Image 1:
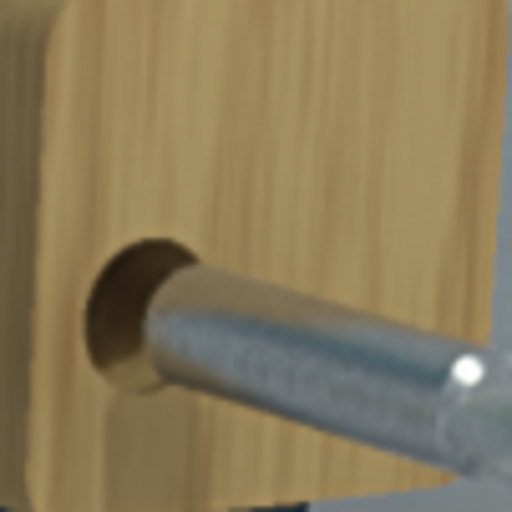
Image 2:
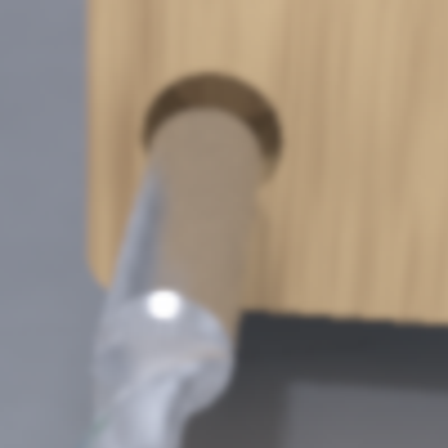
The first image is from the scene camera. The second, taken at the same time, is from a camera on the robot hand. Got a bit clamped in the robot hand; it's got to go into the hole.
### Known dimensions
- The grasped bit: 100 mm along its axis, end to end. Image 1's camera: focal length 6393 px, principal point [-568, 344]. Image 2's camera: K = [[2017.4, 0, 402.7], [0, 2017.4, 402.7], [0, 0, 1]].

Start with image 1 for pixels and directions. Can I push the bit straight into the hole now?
Yes. It's lined up and straight, so slide it straight in.
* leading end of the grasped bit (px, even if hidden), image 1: [187, 323]
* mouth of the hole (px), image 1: [148, 315]
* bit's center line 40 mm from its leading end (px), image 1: [459, 406]
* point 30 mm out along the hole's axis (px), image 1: [346, 376]
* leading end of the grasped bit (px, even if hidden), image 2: [206, 157]
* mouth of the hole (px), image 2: [212, 139]
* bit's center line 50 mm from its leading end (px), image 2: [155, 392]
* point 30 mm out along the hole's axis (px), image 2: [186, 260]
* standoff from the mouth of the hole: 6 mm
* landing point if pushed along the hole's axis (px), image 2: [211, 135]
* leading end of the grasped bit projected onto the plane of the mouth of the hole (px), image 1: [147, 311]
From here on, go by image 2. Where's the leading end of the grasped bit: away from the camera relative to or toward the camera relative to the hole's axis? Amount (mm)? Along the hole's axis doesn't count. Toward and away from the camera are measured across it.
0 mm
